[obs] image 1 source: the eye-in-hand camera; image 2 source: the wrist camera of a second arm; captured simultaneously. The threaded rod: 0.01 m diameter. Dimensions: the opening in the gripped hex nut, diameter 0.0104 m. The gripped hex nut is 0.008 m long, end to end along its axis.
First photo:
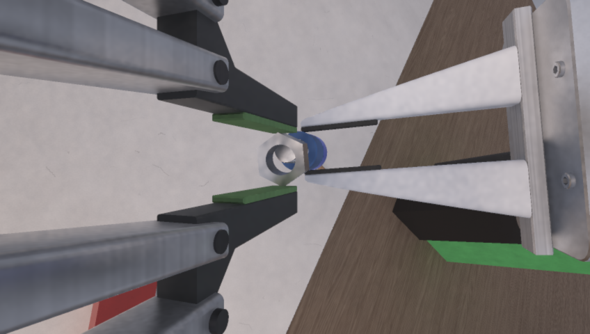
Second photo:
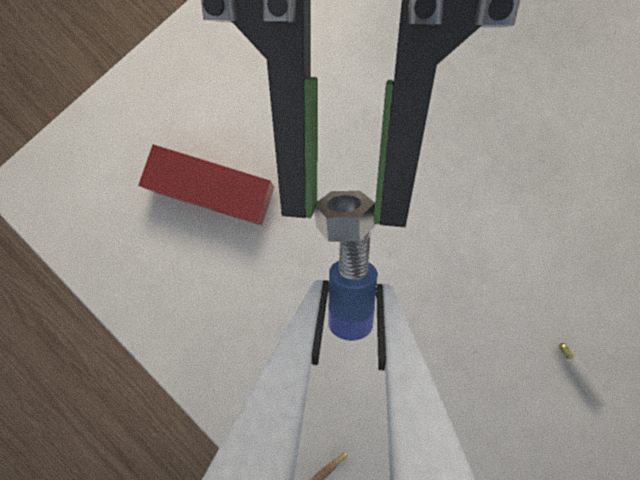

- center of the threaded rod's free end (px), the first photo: (286, 149)
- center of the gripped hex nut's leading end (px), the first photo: (286, 158)
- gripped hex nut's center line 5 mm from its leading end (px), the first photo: (283, 159)
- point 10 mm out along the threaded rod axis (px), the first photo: (278, 148)
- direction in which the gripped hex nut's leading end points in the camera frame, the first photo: [0.22, -0.08, 0.97]
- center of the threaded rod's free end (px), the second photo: (355, 230)
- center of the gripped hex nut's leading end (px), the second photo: (345, 227)
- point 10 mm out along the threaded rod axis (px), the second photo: (357, 201)
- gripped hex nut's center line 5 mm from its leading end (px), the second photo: (344, 213)
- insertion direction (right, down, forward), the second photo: [-0.01, 0.83, 0.56]
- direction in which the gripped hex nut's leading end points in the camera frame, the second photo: [0.08, 0.82, 0.57]
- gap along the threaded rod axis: 0.9 mm
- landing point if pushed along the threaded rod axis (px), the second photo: (345, 229)
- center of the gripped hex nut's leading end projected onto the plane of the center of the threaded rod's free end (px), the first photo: (287, 158)
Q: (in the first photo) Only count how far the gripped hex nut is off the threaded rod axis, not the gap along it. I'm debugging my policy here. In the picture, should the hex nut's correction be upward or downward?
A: Upward
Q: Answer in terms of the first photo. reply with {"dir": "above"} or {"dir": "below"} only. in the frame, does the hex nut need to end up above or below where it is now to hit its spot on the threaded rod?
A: {"dir": "above"}
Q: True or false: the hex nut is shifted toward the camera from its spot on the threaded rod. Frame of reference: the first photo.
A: True
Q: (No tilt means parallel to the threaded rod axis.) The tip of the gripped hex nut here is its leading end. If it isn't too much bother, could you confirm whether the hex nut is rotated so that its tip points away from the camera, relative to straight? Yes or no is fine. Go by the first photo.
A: Yes
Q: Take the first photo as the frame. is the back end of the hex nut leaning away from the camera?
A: no
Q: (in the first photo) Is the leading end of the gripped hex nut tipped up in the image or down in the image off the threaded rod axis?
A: up
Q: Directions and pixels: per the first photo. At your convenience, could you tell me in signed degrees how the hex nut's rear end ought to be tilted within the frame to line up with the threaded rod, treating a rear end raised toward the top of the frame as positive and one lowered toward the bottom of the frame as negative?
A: +4°
